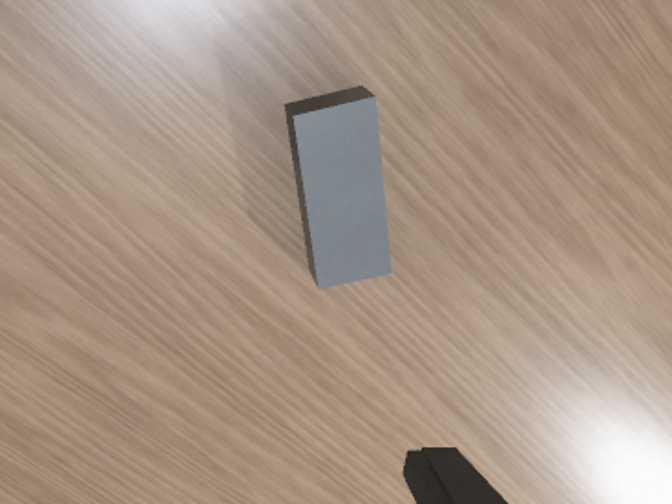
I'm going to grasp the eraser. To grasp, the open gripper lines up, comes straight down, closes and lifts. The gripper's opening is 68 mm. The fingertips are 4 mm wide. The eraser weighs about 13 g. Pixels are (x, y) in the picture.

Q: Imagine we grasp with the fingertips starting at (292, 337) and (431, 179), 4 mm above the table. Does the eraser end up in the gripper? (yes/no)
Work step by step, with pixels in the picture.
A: Way in: clear.
The fingers overlap it by 8 mm from their tips.
They meet a corner or a slope.
That's too steep for friction to hold.
Answer: no
